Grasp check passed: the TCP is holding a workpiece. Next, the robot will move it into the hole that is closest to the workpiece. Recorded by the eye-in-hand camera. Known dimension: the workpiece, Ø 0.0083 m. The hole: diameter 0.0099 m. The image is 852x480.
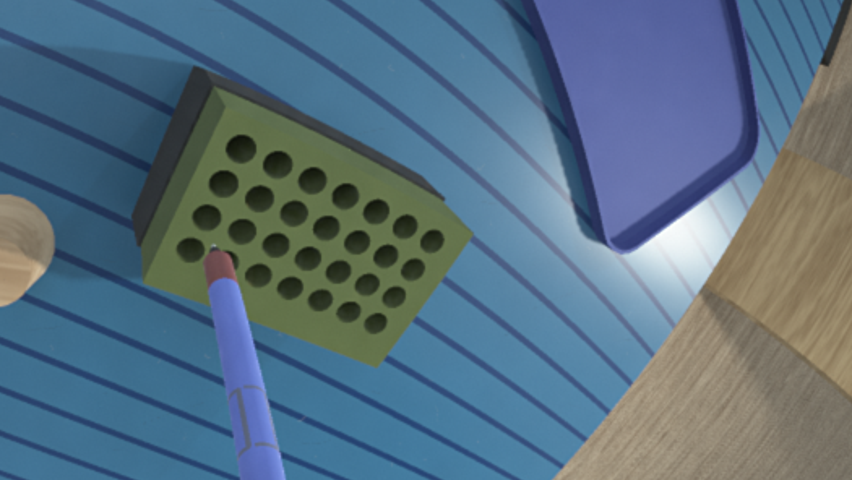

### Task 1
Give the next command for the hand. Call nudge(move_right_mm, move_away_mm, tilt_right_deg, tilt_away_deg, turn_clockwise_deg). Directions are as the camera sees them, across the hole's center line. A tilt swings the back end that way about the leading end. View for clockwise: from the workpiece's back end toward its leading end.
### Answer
nudge(0.1, -0.4, 0, 0, 0)
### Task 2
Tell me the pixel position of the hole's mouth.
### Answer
(206, 218)
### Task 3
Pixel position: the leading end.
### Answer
(213, 245)
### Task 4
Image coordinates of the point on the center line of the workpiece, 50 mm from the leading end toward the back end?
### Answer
(235, 343)
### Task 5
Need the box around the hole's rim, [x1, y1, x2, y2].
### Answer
[191, 204, 221, 231]
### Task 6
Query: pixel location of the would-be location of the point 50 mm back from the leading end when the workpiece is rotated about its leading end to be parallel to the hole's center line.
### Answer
(236, 343)
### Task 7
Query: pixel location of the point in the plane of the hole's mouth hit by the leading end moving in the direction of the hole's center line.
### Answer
(206, 219)
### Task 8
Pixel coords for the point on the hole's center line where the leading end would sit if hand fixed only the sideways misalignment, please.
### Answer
(213, 244)
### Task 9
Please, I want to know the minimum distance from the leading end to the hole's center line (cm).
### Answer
0.0 cm
